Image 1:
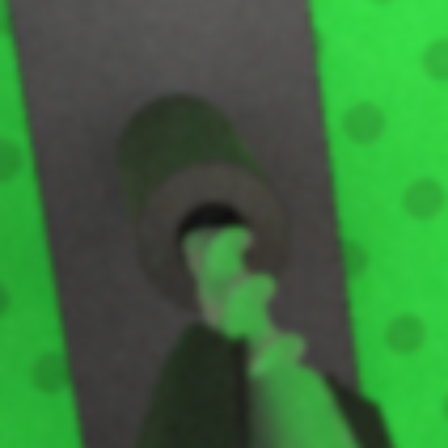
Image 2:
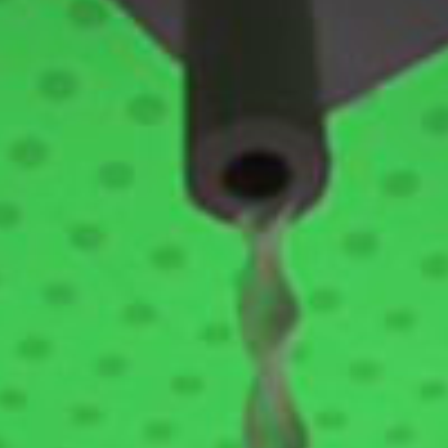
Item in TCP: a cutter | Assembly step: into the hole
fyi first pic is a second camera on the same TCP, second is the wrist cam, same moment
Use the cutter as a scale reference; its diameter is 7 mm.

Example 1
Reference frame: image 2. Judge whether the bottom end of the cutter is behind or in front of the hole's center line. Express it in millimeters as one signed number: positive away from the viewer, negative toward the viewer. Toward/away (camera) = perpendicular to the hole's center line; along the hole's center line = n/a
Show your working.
Image 2: leading end at (265, 214), hole at (257, 178)
Image 1: leading end at (217, 242), hole at (214, 238)
Let g be the gap along the axis, d the offset away from image 2's camera, and s the offset to the right in image 2
s ≈ 0.6 mm
In image 2 it looks 4.0 mm out along the axis: 0.66 g + 0.75 d = 4.0
In image 1 it looks 0.5 mm out along the axis: 0.25 g - 0.65 d - 0.72 s = 0.5
Solving: g = 5.4 mm, d = 0.6 mm
So: +0.6
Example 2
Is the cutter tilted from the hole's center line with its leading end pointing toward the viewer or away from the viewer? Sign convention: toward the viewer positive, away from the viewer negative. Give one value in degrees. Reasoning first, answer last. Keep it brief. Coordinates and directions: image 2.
If it were straight, the cutter would be seen about 43° from end-on
It's seen about 42° from end-on
Its tail end leans 43 - 42 = 1° toward the viewer, so its leading end points away from the viewer
So: -1
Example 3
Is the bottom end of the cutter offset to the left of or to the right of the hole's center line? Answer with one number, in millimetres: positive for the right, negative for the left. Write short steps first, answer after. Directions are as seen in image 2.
Leading end at (265, 214), hole at (257, 178)
Gap along the axis ≈ 5.3 mm
Pushed straight in, it lands at (263, 182)
Its miss has a component of 5.2 px to the right
Scale that way ≈ 8.97 px/mm
Offset = 5.2 / 8.97 = 0.6 mm
So: +0.6
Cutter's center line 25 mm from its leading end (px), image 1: (245, 313)
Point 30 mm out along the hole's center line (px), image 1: (247, 317)
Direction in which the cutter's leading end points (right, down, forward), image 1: [-0.10, -0.20, 0.97]
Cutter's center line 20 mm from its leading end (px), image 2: (271, 345)
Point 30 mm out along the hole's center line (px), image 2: (269, 377)
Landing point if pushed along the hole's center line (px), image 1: (212, 231)
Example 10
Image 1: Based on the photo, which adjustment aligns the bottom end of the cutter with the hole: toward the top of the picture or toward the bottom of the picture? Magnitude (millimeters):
0.8 mm down
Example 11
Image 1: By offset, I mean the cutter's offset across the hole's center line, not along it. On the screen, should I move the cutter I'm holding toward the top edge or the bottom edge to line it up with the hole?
bottom
